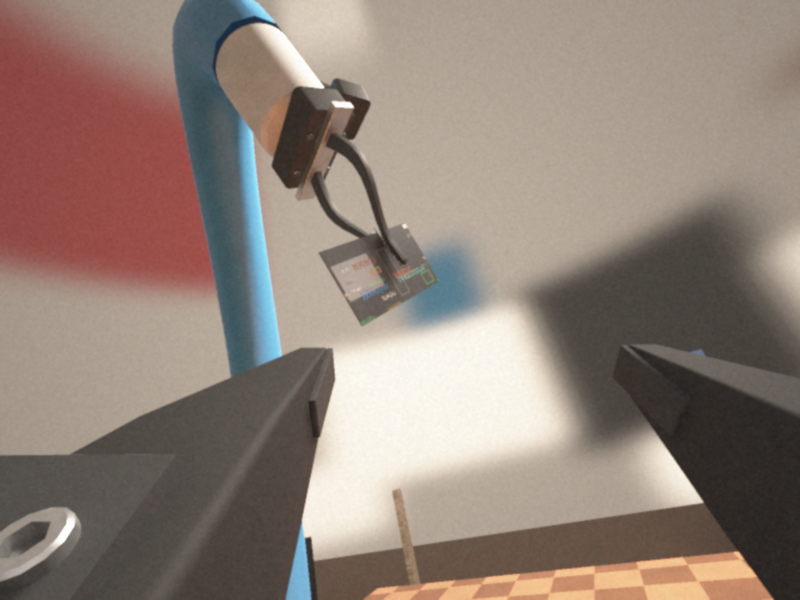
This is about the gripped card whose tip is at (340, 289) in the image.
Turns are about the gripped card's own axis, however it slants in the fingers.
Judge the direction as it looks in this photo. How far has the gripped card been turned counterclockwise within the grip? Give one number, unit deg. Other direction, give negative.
-9.1
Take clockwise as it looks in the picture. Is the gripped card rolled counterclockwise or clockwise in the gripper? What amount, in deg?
Clockwise, 9.1°
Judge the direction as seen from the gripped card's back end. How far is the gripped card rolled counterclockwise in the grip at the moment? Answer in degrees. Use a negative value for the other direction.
+9.1
